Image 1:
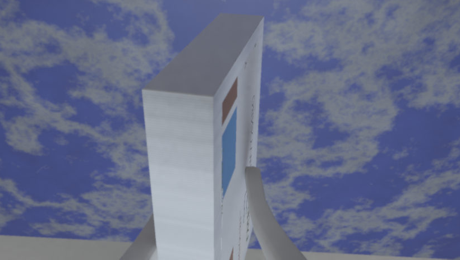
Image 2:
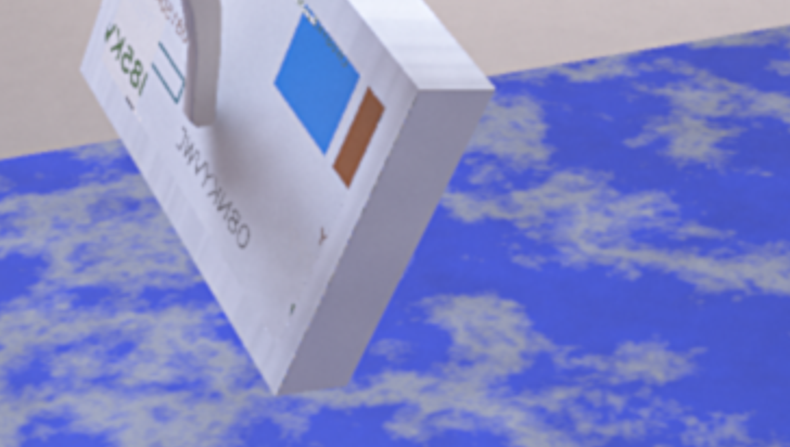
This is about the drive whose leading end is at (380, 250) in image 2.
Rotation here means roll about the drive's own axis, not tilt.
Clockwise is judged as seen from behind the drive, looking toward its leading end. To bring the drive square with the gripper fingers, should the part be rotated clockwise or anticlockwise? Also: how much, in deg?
15° clockwise
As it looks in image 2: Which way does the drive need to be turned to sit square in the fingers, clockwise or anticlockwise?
Anticlockwise
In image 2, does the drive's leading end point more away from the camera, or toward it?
Toward
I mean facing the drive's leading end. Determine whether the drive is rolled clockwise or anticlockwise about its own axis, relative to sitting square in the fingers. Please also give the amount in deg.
15° clockwise
